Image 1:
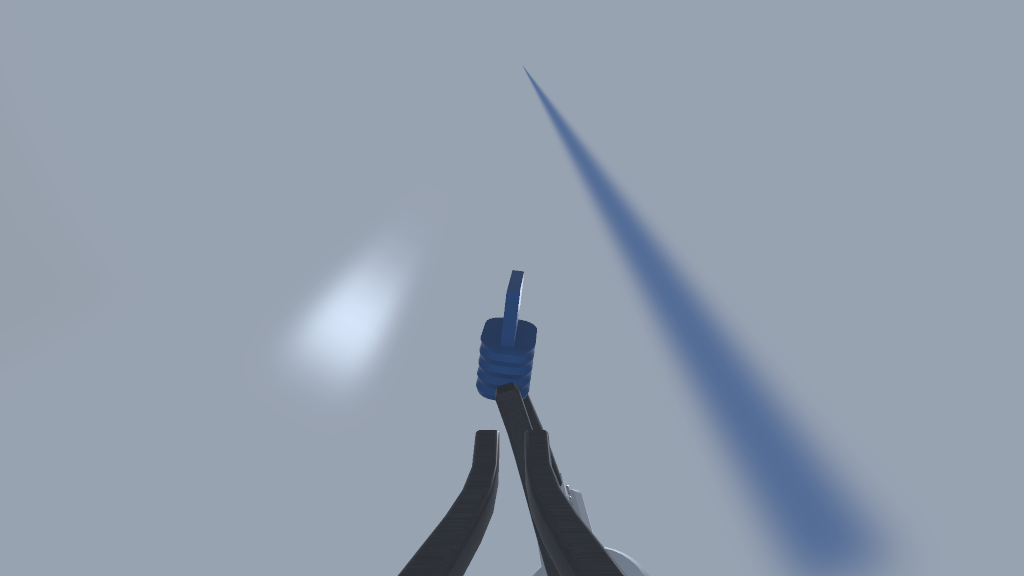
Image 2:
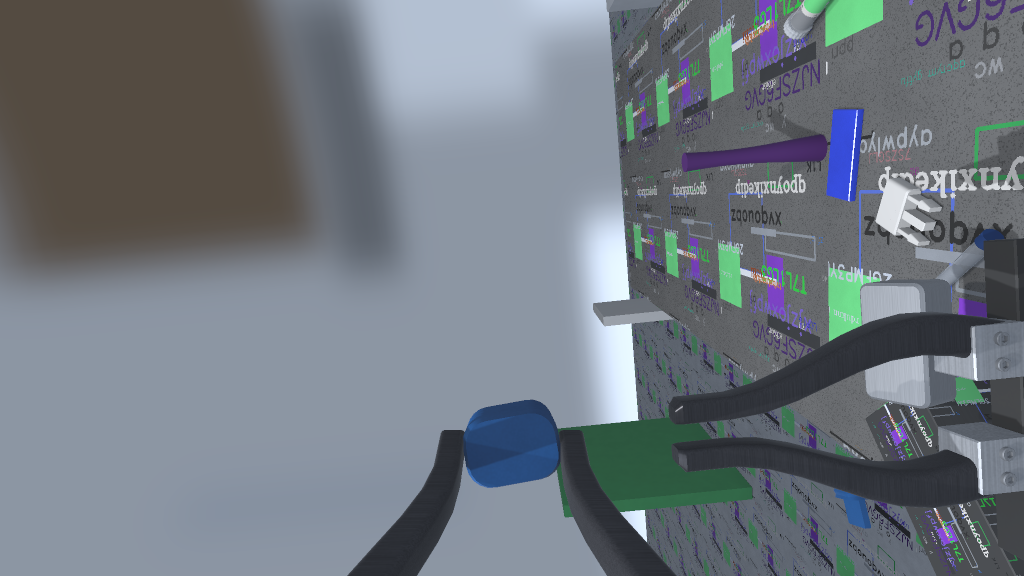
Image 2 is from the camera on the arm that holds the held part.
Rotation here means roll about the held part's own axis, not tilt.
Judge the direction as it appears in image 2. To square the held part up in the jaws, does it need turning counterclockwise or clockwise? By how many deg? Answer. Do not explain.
10 deg clockwise
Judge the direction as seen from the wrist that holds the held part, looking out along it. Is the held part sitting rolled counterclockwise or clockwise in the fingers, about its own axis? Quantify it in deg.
10 deg counterclockwise
